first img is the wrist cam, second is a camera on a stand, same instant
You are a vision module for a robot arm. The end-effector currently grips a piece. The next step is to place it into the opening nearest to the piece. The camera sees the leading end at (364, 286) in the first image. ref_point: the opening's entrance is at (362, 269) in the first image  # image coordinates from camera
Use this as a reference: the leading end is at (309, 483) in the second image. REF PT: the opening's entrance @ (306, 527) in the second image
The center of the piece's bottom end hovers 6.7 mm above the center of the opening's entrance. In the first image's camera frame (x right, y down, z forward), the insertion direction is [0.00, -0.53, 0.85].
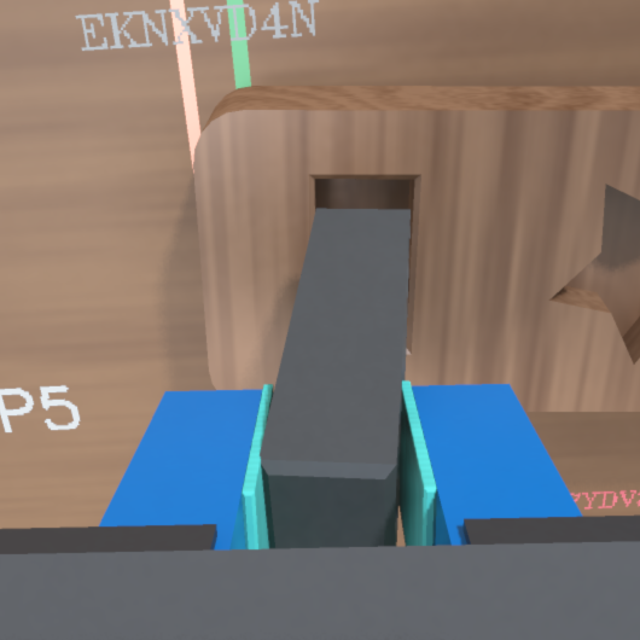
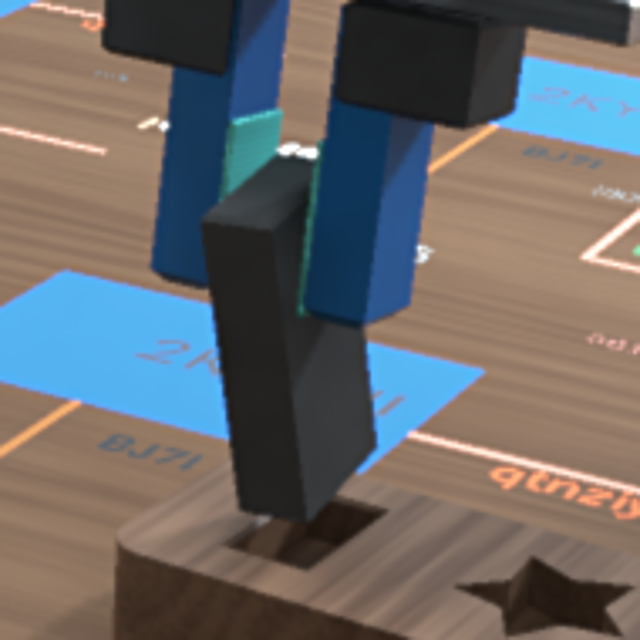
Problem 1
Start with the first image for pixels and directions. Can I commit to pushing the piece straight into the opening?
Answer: No. Swing the piece's rear end 6 deg right and 9 deg to the near side, pivoting on its leading end. Then guide it straight in.
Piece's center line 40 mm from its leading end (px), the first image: (336, 509)
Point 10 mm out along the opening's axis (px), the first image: (365, 298)
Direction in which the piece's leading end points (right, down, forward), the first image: [0.09, -0.66, 0.75]
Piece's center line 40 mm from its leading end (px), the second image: (278, 228)
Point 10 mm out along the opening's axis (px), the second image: (311, 463)
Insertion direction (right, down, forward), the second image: [-0.06, 0.93, 0.37]
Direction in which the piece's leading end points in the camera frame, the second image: [0.10, 0.89, 0.45]
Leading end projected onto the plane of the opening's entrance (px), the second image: (307, 526)
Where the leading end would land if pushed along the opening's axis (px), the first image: (362, 268)
